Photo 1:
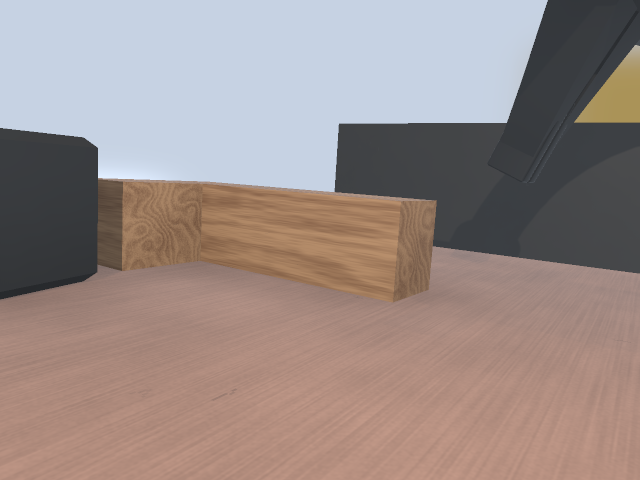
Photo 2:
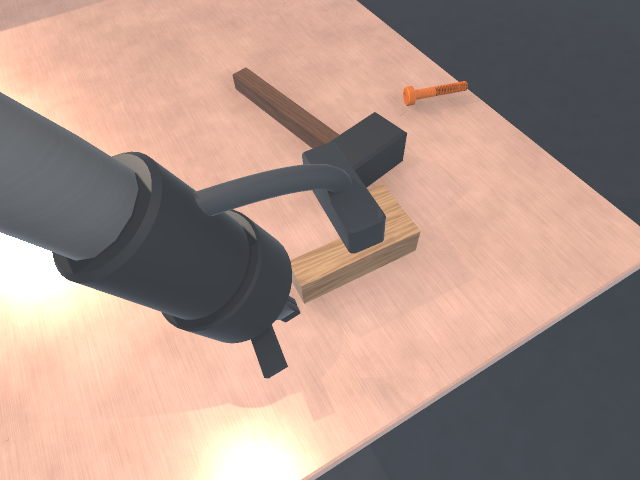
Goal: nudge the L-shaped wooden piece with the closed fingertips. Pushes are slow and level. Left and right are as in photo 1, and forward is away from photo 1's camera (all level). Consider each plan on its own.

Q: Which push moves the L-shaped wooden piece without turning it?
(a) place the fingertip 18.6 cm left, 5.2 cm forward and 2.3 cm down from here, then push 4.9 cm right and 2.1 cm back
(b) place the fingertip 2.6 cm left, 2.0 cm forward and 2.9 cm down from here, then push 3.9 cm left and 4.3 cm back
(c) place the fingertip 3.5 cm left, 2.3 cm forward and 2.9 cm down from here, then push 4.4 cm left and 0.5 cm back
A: (a)

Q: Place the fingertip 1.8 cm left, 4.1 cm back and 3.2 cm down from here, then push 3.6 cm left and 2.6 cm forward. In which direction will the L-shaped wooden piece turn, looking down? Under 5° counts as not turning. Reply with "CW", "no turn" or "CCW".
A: no turn

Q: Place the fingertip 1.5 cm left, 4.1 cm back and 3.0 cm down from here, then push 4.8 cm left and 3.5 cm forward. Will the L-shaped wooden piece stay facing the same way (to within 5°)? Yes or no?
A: Yes

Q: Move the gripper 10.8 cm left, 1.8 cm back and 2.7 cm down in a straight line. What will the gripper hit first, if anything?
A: The L-shaped wooden piece

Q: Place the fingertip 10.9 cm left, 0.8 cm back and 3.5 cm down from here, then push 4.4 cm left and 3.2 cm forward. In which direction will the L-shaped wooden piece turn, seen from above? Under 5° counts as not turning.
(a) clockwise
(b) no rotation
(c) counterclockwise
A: a

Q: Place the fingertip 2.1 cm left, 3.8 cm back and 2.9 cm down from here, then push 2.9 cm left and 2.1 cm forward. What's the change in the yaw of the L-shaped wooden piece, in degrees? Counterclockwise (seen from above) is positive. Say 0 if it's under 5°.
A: 0
